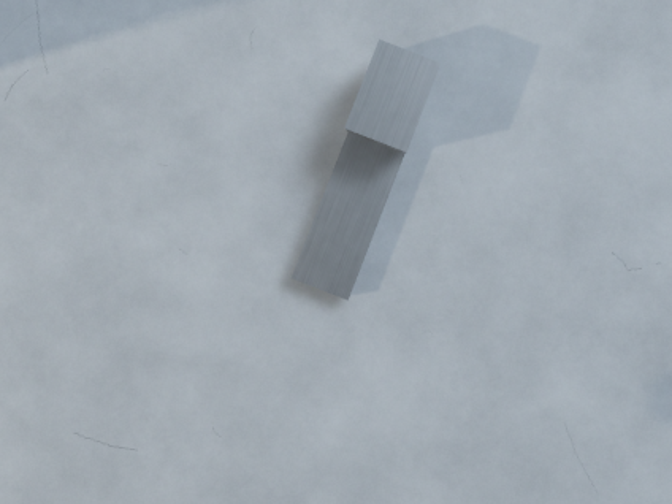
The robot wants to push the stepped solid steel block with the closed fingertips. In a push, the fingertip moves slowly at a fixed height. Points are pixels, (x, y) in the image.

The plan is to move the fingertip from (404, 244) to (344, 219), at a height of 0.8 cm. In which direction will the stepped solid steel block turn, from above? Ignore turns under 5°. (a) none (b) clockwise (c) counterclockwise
b
